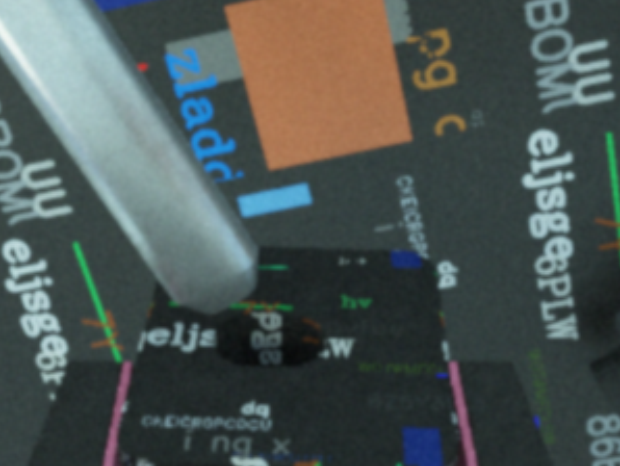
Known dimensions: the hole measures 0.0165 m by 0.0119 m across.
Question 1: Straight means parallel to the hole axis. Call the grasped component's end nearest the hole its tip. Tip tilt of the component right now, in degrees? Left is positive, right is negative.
-30°

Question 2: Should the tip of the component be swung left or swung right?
It should be swung left.

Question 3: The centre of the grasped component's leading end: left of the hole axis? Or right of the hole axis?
left

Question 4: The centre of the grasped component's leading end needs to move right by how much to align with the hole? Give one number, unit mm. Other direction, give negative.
5.2

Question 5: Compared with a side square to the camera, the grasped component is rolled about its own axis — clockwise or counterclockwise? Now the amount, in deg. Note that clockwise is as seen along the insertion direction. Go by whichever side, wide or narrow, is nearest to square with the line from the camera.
19° clockwise

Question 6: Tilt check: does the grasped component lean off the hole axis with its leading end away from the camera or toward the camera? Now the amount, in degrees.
12° toward

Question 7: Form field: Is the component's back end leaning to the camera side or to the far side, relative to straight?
The back end leans 12° to the far side.

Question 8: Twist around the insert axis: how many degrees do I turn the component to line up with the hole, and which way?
4°, clockwise

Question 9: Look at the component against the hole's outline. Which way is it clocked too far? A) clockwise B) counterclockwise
B

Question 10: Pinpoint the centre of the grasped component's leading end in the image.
(231,297)

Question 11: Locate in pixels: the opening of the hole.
(269,339)

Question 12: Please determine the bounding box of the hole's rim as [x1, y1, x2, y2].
[212, 313, 325, 367]

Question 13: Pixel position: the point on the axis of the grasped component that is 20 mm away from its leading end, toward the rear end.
(151,179)

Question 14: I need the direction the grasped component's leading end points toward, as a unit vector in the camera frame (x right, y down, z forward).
[0.51, 0.81, 0.29]

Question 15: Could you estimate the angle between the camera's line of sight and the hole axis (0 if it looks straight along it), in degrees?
50

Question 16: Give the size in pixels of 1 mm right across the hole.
6.9

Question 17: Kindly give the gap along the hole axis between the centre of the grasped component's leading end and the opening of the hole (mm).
9.6

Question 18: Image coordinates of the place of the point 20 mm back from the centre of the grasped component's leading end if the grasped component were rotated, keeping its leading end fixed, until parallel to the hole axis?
(226,171)

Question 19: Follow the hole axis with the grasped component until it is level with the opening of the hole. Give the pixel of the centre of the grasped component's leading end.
(233,351)

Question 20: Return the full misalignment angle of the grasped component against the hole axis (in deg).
32

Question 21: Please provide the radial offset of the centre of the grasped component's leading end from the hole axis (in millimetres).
5.7
